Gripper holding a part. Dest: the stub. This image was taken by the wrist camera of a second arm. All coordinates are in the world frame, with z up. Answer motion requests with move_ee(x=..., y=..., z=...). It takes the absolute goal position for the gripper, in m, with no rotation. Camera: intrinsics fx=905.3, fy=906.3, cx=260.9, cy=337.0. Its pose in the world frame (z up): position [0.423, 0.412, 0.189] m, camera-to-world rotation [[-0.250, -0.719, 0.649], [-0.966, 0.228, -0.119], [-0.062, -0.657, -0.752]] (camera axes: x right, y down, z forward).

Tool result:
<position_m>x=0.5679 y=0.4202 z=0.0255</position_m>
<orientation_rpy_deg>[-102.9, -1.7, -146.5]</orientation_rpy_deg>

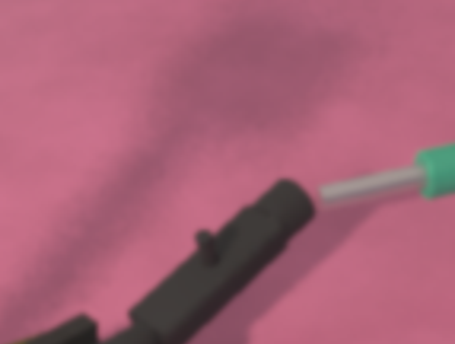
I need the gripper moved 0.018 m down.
move_ee(x=0.5679, y=0.4202, z=0.0075)
